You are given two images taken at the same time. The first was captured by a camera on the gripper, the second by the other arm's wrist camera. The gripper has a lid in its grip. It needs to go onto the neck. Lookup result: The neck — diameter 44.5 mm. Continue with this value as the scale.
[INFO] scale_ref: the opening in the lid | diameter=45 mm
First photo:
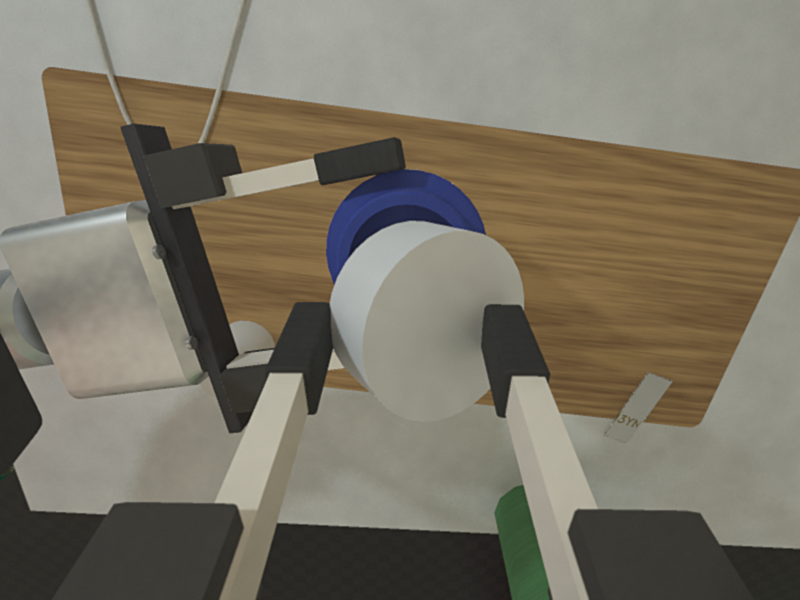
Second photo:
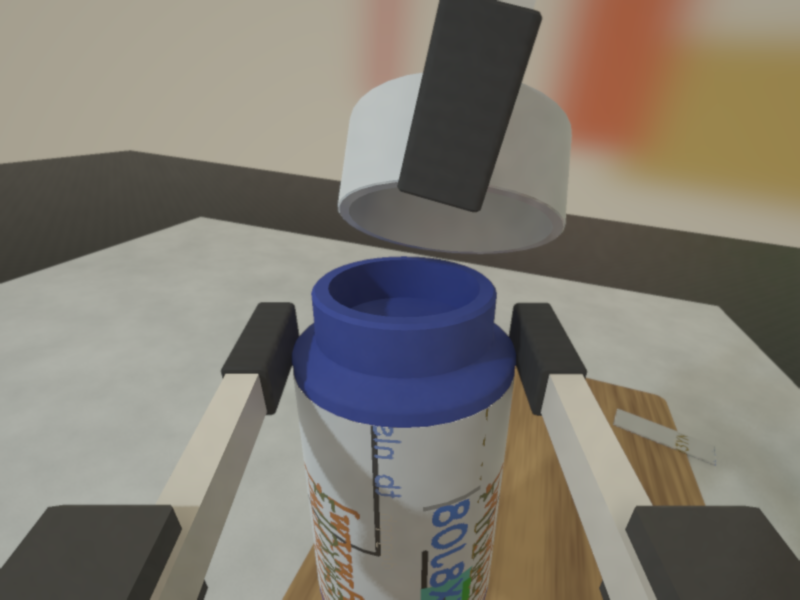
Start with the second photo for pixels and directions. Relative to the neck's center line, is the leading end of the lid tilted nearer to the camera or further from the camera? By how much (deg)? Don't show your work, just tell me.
32 degrees nearer
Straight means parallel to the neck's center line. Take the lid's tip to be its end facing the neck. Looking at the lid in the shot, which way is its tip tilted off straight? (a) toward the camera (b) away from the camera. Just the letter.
a
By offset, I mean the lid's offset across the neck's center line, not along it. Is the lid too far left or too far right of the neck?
right
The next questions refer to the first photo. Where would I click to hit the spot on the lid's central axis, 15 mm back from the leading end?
[439, 324]
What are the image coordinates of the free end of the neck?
[406, 263]
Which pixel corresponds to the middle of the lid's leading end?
[409, 308]
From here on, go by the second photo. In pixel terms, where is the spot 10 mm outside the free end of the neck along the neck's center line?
[404, 244]
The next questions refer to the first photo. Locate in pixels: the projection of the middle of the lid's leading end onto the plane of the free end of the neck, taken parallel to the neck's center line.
[409, 294]
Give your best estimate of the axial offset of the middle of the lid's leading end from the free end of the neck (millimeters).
15
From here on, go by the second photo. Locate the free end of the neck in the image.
[404, 283]
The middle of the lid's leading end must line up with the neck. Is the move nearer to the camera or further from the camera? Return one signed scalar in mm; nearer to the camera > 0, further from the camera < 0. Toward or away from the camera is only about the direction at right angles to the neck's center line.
0
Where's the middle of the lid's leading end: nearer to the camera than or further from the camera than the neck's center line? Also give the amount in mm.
0 mm
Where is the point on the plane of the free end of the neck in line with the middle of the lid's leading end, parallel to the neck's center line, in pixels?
[445, 285]
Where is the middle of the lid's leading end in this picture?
[448, 225]
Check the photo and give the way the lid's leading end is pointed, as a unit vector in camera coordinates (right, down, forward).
[-0.11, 0.99, -0.12]
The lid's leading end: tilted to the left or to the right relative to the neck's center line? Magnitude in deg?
5 degrees left
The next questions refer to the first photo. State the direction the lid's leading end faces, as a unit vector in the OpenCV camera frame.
[-0.52, -0.27, 0.81]
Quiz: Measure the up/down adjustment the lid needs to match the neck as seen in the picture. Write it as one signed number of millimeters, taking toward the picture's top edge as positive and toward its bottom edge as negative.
+10 mm
